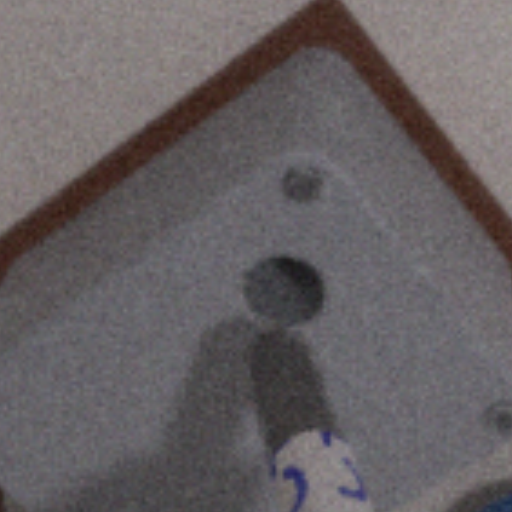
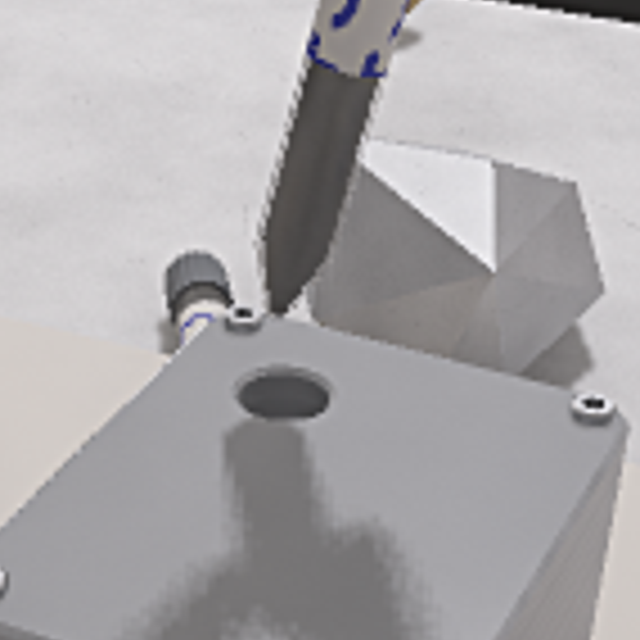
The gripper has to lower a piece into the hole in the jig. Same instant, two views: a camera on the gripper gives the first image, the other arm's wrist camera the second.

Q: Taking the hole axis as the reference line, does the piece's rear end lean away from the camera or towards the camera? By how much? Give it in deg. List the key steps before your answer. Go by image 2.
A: If it were straight, the piece would be seen about 61° from end-on
It's seen about 68° from end-on
Its rear end leans 68 - 61 = 7° away from the camera, so its tip points towards the camera
Answer: Away, 7°
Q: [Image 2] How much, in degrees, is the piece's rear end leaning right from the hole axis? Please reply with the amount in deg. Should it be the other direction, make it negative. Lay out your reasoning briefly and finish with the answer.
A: Tip at [275, 316]
30 mm back along its center line: [336, 97]
If it were straight, that would be at [286, 100]
The difference has a component of 50.4 px right
At about 8.08 px/mm, that's 50.4 / 8.08 = 6.2 mm
Its rear end leans asin(6.2 / 30) = 12° that way, so its tip points left
Answer: 12
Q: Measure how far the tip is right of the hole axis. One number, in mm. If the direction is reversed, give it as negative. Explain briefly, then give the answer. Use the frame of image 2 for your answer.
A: Tip at [275, 316], hole at [283, 392]
Gap along the axis ≈ 11.5 mm
Pushed straight in, it lands at [271, 391]
Its miss has a component of 12.4 px left
Scale that way ≈ 7.34 px/mm
Offset = 12.4 / 7.34 = 1.7 mm
Answer: -1.7
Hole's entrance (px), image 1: [283, 295]
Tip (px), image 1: [268, 327]
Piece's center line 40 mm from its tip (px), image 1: [319, 491]
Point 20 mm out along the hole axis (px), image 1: [273, 364]
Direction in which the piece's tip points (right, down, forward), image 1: [-0.24, -0.49, 0.84]
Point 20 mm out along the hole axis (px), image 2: [291, 259]
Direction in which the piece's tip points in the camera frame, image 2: [-0.22, 0.83, 0.51]
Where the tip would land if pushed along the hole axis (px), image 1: [274, 289]
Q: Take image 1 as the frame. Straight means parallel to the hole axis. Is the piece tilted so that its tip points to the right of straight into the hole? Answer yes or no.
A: no
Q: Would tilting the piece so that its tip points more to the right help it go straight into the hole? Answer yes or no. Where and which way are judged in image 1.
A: yes
